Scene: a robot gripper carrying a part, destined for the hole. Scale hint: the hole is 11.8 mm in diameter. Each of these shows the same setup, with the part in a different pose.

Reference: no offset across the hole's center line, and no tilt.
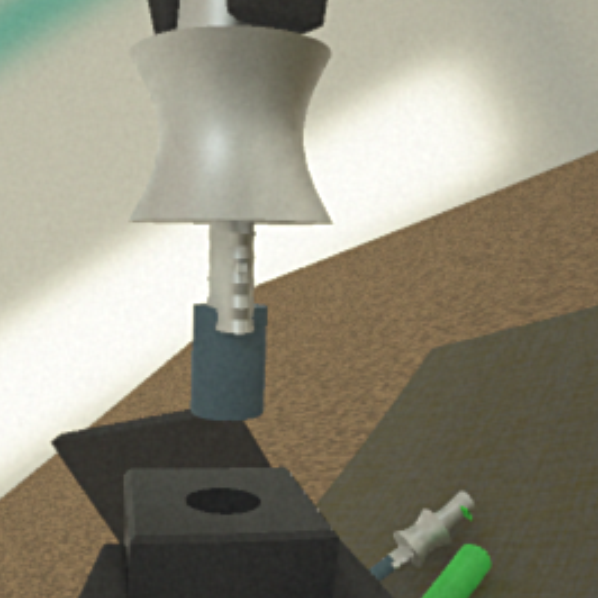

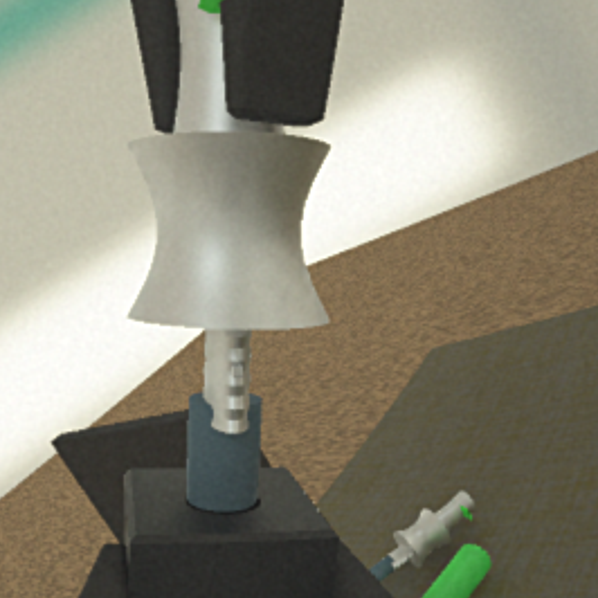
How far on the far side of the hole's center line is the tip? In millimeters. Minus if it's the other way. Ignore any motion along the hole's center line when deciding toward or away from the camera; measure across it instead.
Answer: 0
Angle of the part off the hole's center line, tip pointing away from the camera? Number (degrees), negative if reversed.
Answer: 0
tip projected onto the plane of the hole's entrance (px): (221, 500)

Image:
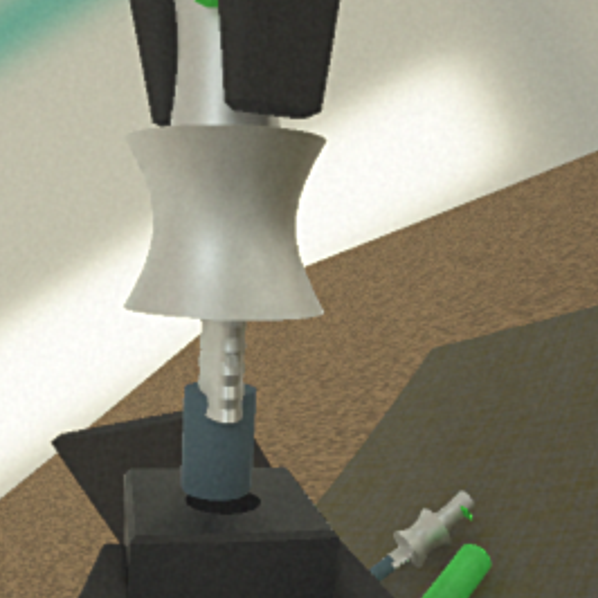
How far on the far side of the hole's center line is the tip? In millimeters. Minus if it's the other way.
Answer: 2
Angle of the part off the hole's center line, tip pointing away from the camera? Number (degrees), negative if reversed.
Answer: 1
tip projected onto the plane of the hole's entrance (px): (215, 496)

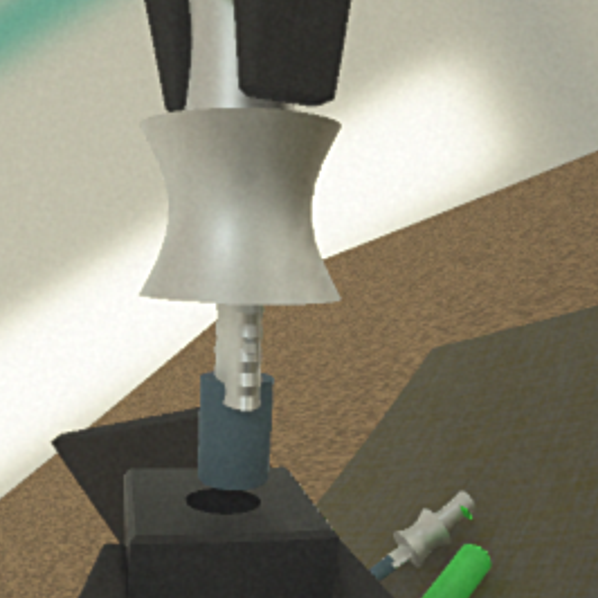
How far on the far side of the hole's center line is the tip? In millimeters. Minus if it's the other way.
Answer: 1
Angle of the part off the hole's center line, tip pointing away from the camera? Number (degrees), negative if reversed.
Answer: 0
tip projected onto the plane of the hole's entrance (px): (231, 499)

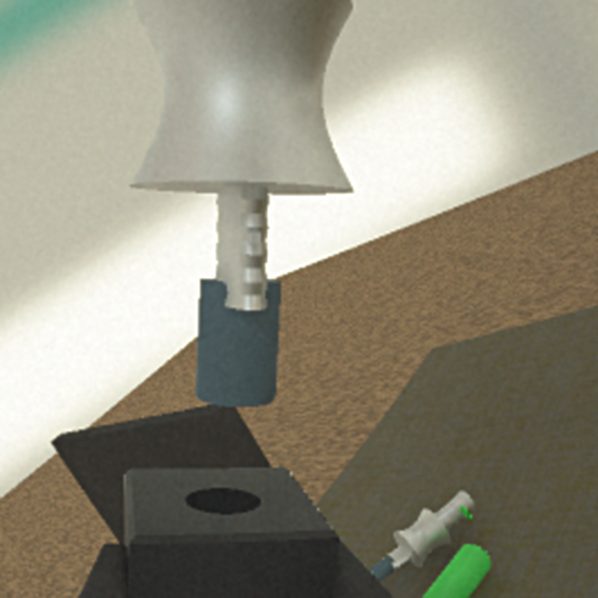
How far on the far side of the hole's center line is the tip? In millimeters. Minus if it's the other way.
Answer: -9
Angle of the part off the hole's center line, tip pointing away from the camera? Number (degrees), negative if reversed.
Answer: 1
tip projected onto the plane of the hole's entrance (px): (229, 522)

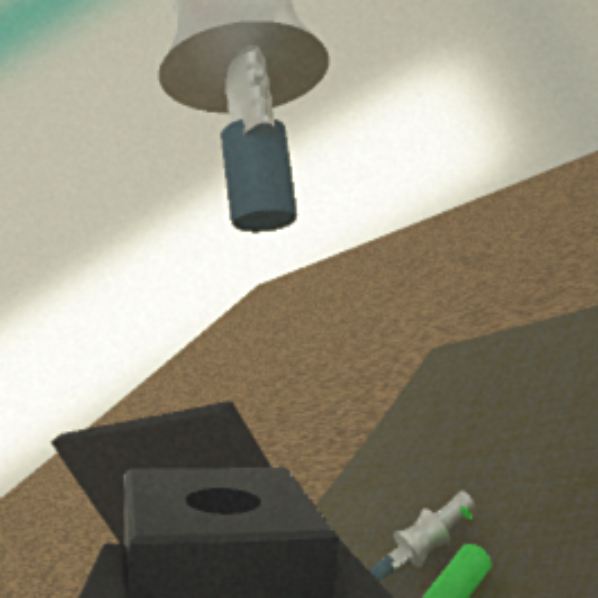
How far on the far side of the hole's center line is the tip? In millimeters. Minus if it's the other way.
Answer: 10
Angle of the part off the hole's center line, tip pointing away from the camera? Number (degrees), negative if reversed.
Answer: -19
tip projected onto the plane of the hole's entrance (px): (256, 481)

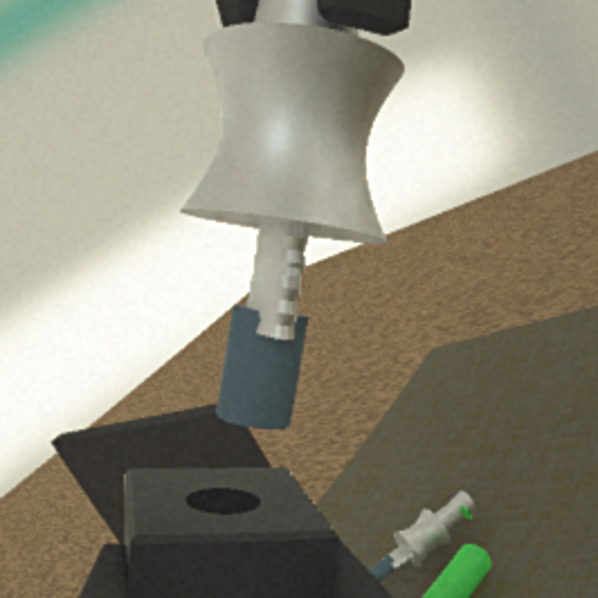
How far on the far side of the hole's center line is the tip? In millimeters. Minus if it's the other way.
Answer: -3
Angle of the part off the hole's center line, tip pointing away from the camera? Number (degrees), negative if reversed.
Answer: -2
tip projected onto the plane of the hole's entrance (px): (248, 508)

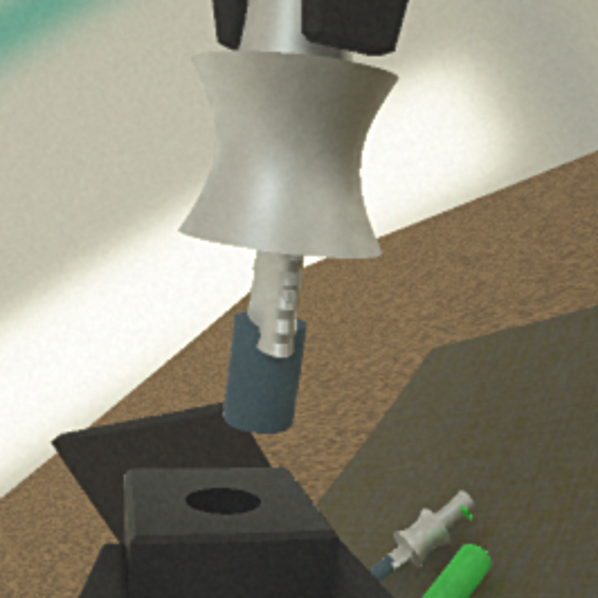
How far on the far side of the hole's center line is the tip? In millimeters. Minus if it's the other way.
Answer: 4
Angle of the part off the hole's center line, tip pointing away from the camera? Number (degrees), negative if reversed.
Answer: 7
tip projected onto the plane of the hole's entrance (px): (253, 493)
